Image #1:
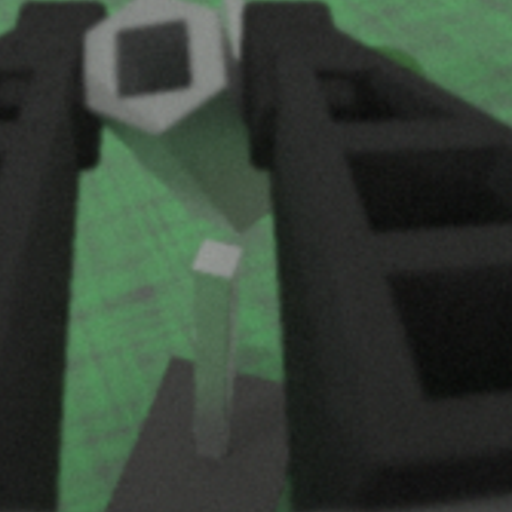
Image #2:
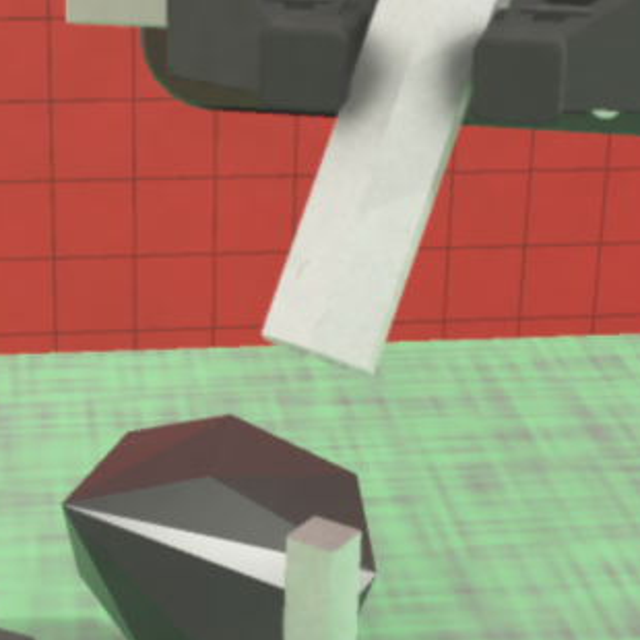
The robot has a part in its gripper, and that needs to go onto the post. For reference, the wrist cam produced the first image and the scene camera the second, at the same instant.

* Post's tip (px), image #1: (217,258)
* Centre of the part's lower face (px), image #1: (235,186)
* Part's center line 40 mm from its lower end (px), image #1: (162,73)
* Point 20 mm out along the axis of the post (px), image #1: (218,170)
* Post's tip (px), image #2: (323,534)
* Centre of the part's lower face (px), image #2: (317,357)
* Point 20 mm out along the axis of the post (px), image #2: (329,369)
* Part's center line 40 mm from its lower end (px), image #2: (436,14)
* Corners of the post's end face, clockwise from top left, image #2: (284,537), (314,515), (362,531), (333,553)
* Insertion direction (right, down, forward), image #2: [-0.02, 0.92, 0.38]
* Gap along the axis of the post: 19.9 mm
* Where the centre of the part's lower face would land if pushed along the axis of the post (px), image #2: (311,519)
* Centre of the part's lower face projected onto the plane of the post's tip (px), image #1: (231,273)

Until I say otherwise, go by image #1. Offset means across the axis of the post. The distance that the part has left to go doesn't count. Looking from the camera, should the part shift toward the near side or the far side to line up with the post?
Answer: Far side

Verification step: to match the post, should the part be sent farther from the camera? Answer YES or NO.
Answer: YES

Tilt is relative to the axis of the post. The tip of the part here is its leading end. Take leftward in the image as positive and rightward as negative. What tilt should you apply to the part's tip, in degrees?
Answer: 10°

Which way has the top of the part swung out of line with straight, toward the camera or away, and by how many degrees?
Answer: Toward the camera, 29°

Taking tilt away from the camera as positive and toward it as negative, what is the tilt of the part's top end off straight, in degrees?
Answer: -29°

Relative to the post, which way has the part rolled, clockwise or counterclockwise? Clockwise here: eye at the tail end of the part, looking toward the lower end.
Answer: Counterclockwise

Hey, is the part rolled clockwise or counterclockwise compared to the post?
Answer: Counterclockwise

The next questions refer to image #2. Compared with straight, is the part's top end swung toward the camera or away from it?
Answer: The top end is swung away from the camera.

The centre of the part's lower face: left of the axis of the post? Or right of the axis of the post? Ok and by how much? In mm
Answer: Left, 1.4 mm

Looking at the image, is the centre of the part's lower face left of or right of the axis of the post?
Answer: Left
